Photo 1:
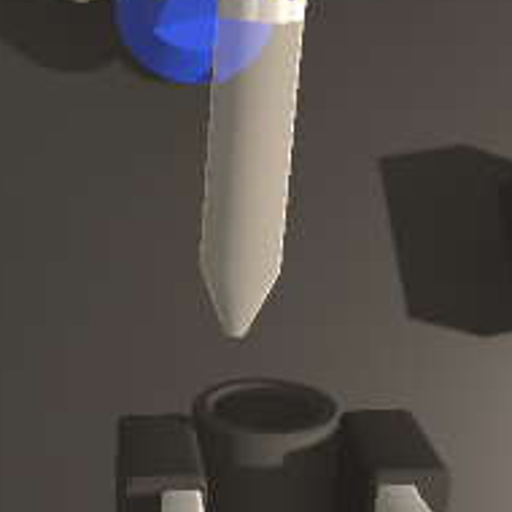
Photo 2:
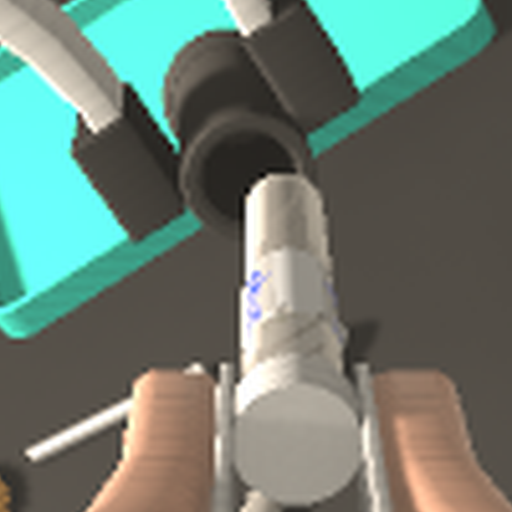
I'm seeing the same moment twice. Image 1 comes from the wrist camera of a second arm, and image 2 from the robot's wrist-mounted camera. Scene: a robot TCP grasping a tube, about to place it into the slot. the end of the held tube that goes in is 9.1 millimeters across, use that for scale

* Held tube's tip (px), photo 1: (234, 332)
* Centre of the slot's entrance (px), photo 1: (265, 404)
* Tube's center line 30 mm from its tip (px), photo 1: (255, 76)
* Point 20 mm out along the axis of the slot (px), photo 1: (271, 240)
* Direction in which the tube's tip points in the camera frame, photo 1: [-0.05, 0.94, 0.34]
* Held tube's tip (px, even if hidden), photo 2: (283, 190)
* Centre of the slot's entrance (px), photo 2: (249, 179)
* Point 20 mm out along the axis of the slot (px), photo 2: (262, 236)
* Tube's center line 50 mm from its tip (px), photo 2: (291, 338)
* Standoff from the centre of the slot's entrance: 9 mm
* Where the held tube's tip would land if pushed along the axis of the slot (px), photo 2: (277, 167)
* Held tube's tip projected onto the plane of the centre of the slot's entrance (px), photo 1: (232, 403)
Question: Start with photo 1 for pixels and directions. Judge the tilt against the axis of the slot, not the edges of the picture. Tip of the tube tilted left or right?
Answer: Left
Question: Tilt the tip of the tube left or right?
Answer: Right
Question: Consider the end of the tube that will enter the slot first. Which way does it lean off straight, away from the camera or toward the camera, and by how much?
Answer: Away from the camera, 5°
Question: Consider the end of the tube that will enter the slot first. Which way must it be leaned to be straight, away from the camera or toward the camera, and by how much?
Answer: Toward the camera, 5°
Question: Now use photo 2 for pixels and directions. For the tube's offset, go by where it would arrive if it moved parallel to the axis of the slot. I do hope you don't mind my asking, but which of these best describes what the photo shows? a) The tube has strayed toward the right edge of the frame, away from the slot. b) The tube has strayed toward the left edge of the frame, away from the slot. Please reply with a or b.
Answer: a
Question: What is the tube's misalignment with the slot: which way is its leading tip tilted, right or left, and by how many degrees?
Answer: Right, 4 degrees
